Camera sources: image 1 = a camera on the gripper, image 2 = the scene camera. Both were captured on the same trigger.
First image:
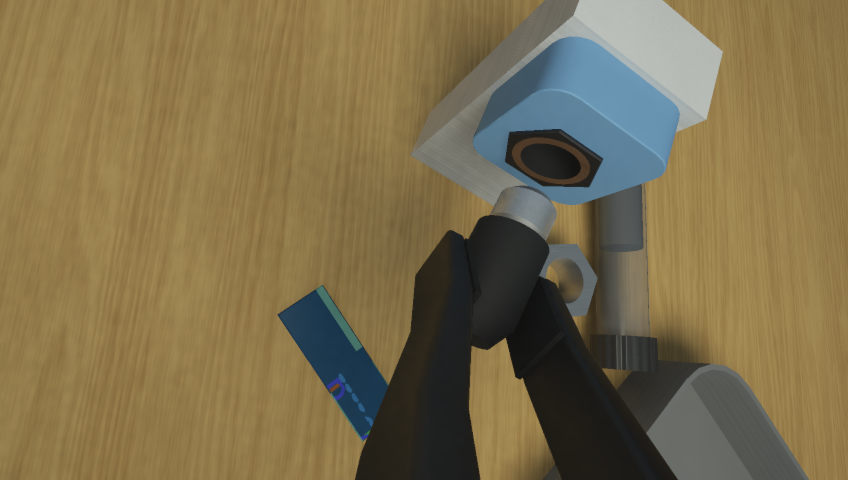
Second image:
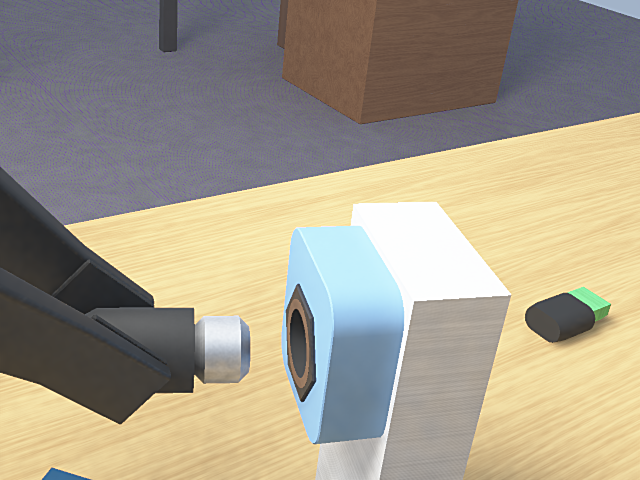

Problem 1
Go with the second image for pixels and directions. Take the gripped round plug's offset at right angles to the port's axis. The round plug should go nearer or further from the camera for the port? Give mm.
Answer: Nearer, 1.6 mm.
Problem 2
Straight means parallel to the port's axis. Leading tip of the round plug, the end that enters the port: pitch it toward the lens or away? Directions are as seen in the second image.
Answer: Away
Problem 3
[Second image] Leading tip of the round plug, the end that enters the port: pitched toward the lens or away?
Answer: Toward the lens
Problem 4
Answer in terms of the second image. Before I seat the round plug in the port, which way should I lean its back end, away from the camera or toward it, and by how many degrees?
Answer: Toward the camera, by 4.6 degrees.
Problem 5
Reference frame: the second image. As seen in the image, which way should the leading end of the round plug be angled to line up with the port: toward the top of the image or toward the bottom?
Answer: top
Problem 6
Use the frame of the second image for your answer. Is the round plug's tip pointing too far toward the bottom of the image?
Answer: Yes
